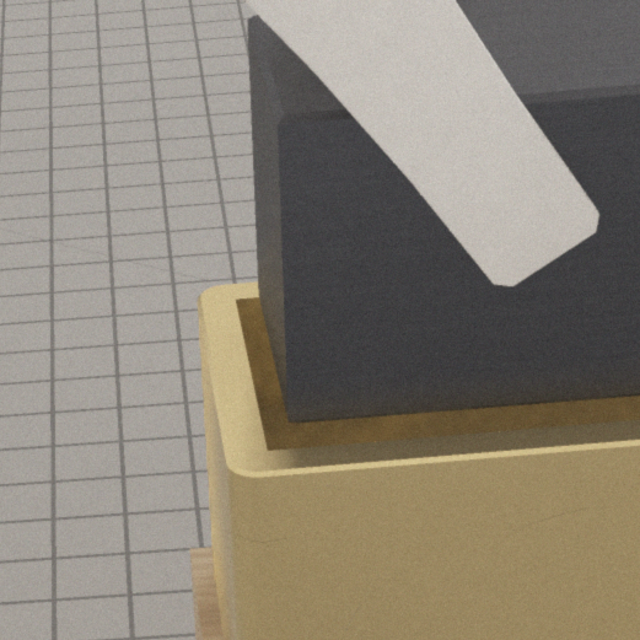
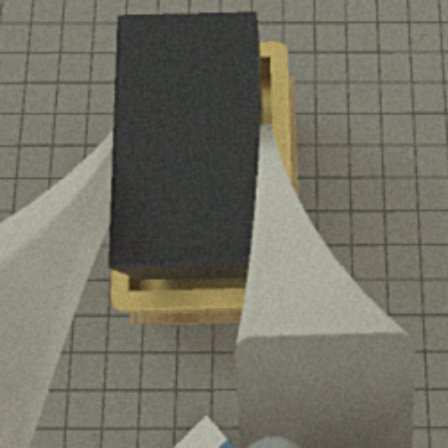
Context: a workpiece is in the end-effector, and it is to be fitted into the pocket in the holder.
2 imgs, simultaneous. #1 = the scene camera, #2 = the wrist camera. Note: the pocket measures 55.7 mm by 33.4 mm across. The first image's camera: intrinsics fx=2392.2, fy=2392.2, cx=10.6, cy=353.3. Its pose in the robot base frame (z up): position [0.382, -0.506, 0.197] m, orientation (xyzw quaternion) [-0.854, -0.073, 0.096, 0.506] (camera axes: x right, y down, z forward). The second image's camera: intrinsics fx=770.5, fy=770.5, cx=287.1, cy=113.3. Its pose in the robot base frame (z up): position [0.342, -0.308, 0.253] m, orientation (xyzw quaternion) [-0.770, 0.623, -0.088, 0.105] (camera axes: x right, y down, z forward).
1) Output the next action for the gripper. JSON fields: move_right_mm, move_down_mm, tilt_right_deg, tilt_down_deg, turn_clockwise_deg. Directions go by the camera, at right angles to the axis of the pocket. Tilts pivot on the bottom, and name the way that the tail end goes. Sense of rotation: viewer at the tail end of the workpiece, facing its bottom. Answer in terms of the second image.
{"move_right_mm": -0.3, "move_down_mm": -0.2, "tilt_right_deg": 0, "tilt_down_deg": 0, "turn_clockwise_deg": 0}

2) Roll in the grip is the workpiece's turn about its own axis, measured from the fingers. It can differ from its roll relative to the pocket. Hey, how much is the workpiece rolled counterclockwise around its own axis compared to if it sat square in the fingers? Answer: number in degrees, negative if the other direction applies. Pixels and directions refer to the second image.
0
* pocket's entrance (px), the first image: (515, 348)
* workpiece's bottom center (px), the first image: (514, 340)
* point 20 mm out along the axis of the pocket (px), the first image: (517, 173)
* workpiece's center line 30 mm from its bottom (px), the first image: (518, 72)
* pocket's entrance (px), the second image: (202, 168)
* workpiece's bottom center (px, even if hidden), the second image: (203, 168)
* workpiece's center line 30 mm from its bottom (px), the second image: (187, 137)
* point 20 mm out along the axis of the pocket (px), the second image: (192, 149)
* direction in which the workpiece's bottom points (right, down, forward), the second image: [0.00, 0.28, 0.96]
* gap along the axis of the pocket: 1.0 mm
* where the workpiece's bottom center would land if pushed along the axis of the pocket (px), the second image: (203, 169)
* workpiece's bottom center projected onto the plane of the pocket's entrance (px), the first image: (514, 349)

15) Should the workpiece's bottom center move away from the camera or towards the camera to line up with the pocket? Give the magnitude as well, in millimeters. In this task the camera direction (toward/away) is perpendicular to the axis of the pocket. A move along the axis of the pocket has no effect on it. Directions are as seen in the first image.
away, 0.3 mm

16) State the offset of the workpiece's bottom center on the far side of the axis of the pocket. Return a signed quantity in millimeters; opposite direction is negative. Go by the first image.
-0.3
